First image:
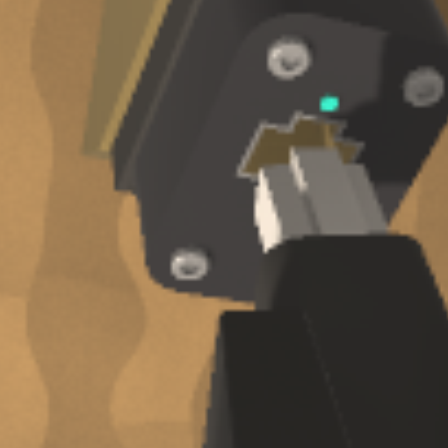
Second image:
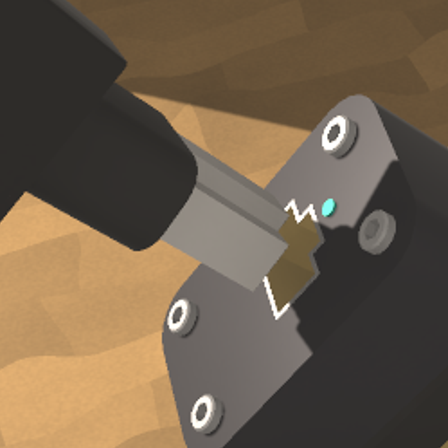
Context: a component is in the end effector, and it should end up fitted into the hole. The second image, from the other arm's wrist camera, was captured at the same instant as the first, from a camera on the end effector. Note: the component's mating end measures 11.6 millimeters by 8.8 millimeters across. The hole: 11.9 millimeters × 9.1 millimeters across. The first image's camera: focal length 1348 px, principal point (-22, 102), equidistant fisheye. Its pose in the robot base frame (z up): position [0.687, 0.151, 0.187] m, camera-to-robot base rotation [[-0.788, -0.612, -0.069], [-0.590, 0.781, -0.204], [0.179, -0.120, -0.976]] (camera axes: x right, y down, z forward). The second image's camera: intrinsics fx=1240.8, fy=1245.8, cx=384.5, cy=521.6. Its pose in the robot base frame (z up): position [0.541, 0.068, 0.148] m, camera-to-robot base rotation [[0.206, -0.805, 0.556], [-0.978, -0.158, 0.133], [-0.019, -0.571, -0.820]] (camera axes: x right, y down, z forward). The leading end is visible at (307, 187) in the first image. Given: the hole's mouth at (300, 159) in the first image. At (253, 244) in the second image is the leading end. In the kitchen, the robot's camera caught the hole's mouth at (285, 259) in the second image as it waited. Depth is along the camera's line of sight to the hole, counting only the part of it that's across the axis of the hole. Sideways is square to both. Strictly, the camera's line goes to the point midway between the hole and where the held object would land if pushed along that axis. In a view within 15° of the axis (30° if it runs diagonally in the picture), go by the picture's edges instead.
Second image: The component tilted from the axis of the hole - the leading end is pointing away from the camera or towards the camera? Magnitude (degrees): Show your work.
If it were straight, the component would be seen about 58° from end-on
It's seen about 57° from end-on
Its back end leans 58 - 57 = 1° towards the camera, so its leading end points away from the camera
So: 1 degree away

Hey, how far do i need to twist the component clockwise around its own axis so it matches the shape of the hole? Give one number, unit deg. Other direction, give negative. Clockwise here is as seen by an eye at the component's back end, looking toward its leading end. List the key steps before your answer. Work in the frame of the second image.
Across its leading end, its midline runs from (231, 274) to (276, 213)
Matched to the hole, that would run from (228, 269) to (279, 219)
So it's rolled about 14° counterclockwise
So: 14

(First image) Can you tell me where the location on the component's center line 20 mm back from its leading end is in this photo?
(348, 309)

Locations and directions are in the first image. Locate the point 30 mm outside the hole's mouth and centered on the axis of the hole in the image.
(354, 361)

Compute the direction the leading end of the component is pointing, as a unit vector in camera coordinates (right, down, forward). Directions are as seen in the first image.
[-0.02, -0.55, 0.83]

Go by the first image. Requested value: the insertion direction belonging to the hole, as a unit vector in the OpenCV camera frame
[-0.01, -0.62, 0.78]

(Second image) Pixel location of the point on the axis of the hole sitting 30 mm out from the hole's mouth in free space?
(57, 149)

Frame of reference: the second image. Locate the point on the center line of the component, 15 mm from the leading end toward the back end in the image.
(150, 182)

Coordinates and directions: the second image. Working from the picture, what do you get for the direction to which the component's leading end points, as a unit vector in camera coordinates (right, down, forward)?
[0.66, 0.28, 0.70]

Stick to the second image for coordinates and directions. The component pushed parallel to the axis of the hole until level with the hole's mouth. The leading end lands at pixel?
(284, 259)

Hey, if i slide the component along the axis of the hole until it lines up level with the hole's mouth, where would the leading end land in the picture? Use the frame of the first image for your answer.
(299, 159)

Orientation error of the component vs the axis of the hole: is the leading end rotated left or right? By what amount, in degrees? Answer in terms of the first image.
2 degrees left

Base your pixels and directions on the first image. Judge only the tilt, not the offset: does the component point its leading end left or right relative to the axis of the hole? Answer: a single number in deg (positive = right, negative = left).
-2
